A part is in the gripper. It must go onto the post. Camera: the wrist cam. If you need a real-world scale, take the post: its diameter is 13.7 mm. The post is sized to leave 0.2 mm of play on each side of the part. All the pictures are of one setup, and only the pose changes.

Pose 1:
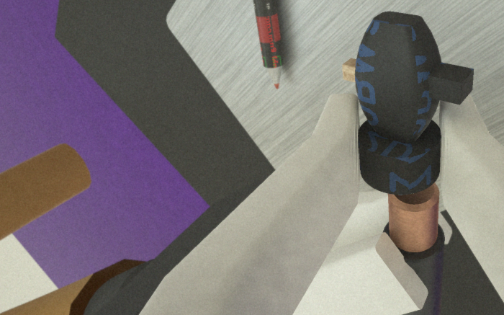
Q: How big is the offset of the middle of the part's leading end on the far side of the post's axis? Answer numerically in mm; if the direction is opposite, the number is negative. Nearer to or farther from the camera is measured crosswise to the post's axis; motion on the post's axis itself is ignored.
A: -0.7

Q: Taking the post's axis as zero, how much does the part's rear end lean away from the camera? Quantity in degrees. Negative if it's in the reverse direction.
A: +6.2

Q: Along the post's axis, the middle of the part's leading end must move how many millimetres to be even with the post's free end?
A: 7.8 mm

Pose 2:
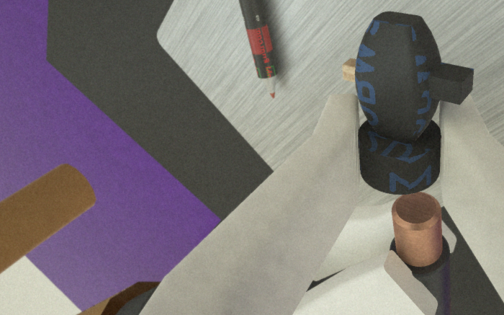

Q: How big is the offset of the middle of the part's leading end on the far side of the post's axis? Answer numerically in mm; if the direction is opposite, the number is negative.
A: -0.4

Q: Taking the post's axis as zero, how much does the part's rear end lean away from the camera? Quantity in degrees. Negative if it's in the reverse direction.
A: +7.9

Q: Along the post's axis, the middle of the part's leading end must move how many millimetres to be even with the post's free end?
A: 15.8 mm

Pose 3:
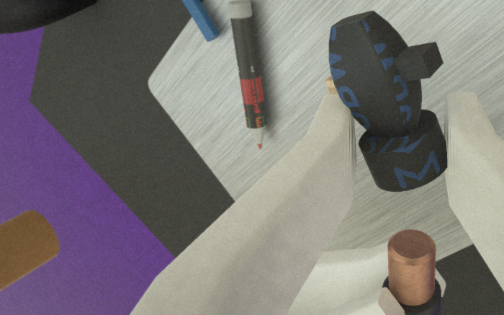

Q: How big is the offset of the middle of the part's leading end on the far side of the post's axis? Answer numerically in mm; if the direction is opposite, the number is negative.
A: -1.8

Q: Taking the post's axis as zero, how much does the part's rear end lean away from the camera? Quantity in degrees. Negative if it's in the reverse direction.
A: +7.1

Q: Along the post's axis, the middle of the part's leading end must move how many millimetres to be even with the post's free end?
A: 28.4 mm

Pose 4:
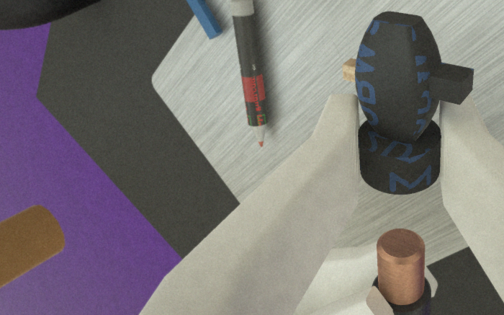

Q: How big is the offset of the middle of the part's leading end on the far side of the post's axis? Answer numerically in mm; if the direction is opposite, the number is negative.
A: 0.0

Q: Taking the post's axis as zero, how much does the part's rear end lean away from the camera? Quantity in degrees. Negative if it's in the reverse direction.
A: 0.0

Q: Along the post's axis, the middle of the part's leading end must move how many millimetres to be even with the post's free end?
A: 26.1 mm

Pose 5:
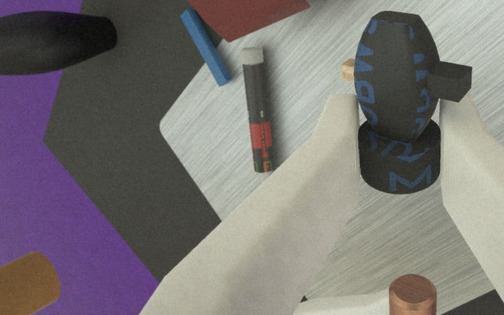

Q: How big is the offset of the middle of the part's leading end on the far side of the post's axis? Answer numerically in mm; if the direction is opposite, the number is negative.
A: +1.2

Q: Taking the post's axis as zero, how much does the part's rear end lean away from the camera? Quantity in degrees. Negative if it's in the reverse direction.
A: -4.8

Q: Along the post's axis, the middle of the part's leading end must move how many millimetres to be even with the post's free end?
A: 39.0 mm
